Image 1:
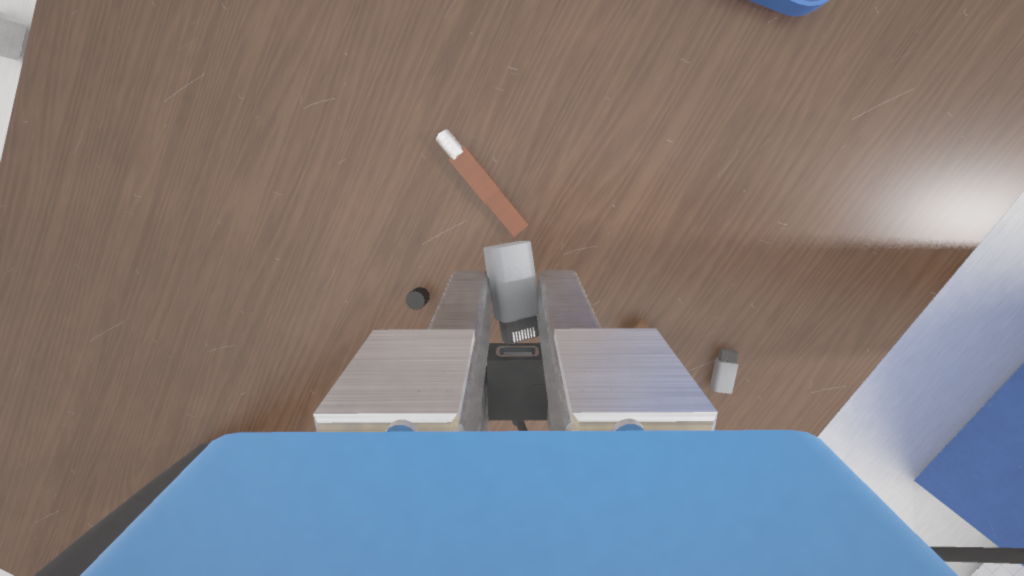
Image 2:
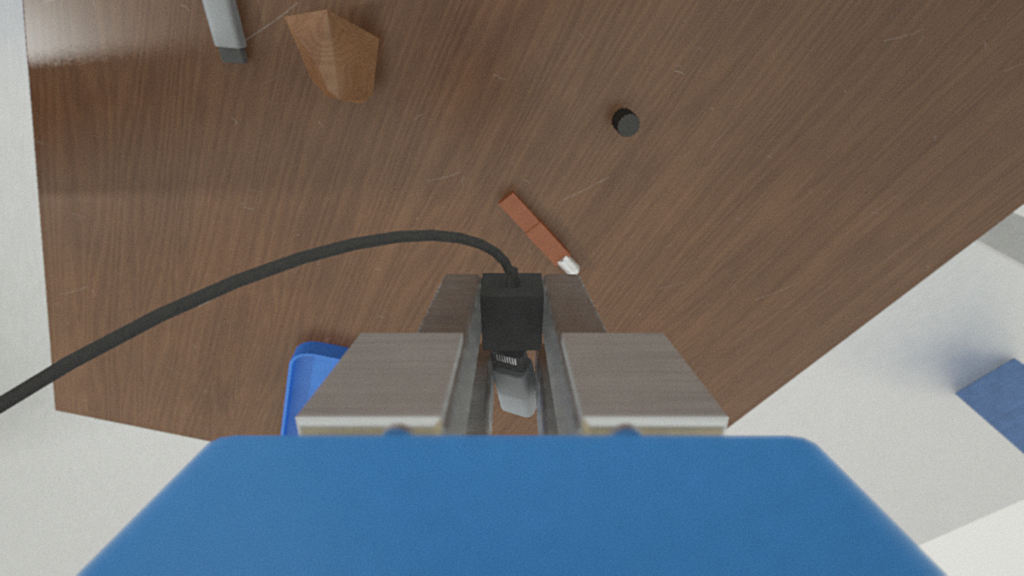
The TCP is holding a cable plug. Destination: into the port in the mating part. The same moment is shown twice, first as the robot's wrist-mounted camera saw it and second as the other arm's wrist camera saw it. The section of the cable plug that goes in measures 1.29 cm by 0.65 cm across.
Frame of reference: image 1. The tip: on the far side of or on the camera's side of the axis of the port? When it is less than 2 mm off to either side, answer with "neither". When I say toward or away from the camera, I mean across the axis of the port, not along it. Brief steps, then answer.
Image 1: tip at (520, 338), port at (517, 351)
Image 2: tip at (508, 349), port at (511, 337)
Let g be the gap along the axis, d the offset away from image 1's camera, and s the offset to the right in image 1
s ≈ 1.2 mm
In image 1 it looks 4.5 mm out along the axis: 0.91 g + 0.41 d = 4.5
In image 2 it looks 4.7 mm out along the axis: 0.77 g - 0.64 d + 0.01 s = 4.7
Solving: g = 5.3 mm, d = -0.9 mm
Final answer: neither
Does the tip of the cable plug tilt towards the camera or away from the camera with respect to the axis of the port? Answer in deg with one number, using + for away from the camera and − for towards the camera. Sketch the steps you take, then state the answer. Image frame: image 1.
Tip at (520, 338)
30 mm back along its center line: (508, 256)
If it were straight, that would be at (520, 256)
The difference has a component of 1.5 px away from the camera
At about 0.6 px/mm, that's 1.5 / 0.6 = 2.5 mm
Its back end leans asin(2.5 / 30) = 5° that way, so its tip points towards the camera
Final answer: -5
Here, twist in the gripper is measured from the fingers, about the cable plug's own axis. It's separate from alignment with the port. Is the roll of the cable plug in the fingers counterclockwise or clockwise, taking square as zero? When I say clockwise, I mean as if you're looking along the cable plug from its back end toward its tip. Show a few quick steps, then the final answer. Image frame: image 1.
Across its tip, its midline runs from (504, 343) to (536, 334)
Square in the fingers, that would run from (502, 341) to (538, 336)
So it's rolled about 25° counterclockwise
Final answer: counterclockwise
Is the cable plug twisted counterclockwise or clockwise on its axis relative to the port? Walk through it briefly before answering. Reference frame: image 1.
Across its tip, its midline runs from (504, 343) to (536, 334)
Matched to the port, that would run from (502, 340) to (538, 336)
So it's rolled about 25° counterclockwise
Final answer: counterclockwise
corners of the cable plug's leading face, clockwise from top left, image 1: (500, 341), (532, 332), (540, 335), (508, 345)
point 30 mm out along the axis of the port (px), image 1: (517, 271)
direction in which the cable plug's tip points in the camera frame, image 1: [0.15, 0.97, 0.19]
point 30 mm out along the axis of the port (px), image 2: (511, 392)
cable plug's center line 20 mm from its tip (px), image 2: (515, 382)
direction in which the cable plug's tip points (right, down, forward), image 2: [-0.14, -0.78, -0.61]
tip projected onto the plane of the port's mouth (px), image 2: (508, 338)
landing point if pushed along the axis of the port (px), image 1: (520, 352)
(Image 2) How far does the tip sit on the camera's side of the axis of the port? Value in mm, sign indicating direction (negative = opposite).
0.9
